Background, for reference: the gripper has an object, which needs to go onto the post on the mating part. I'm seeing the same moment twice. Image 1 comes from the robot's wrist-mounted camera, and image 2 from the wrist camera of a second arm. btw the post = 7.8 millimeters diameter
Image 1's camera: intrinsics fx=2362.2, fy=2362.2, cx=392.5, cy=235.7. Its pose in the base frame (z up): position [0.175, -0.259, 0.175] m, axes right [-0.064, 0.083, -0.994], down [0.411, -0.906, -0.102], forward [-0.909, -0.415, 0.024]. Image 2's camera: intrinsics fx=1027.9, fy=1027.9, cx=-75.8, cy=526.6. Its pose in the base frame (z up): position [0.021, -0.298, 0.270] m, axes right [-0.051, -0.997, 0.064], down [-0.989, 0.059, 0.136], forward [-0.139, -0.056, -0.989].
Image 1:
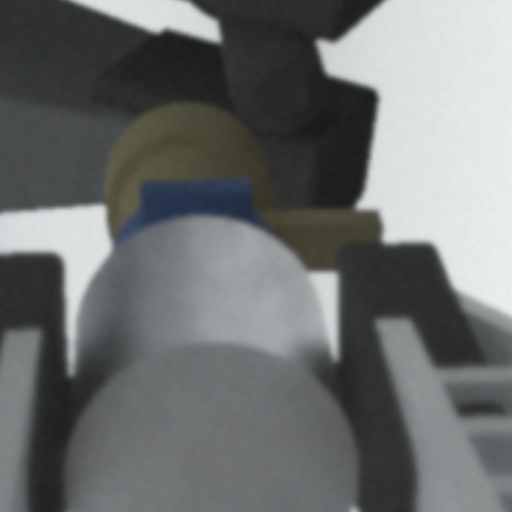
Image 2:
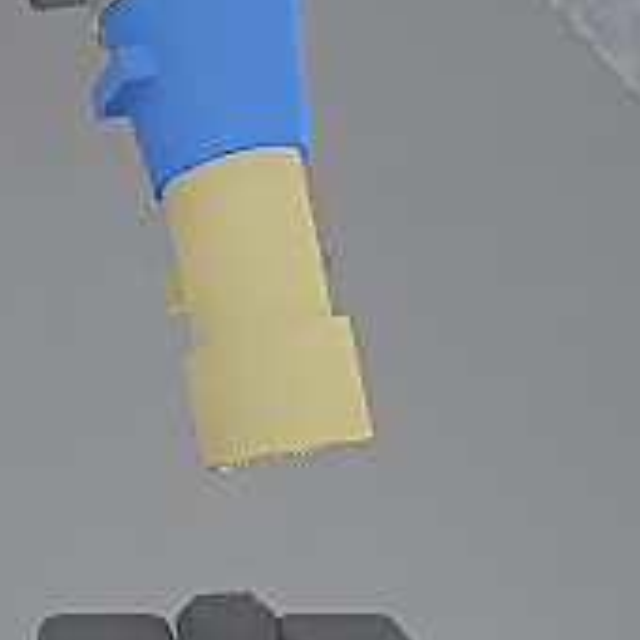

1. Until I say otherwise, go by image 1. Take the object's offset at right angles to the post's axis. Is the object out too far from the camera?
Yes
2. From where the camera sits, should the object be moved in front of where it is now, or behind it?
in front
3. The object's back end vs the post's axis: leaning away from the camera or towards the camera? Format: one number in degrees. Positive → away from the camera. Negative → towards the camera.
-8
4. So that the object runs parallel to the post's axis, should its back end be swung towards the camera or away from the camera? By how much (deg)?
away, 8°
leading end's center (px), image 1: [186, 180]
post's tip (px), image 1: [282, 94]
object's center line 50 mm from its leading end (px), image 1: [208, 433]
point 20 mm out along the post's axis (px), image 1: [309, 199]
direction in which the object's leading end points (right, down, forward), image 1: [-0.11, -0.30, 0.95]
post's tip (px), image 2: [222, 593]
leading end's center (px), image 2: [286, 455]
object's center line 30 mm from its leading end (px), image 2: [207, 63]
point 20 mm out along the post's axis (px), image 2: [202, 351]
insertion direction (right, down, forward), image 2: [0.06, 1.00, -0.06]
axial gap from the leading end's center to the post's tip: 10.1 mm
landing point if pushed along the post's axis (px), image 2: [298, 590]
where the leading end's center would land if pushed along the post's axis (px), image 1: [179, 128]
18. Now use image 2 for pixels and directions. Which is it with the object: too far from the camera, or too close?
Too close to the camera, 6.3 mm.
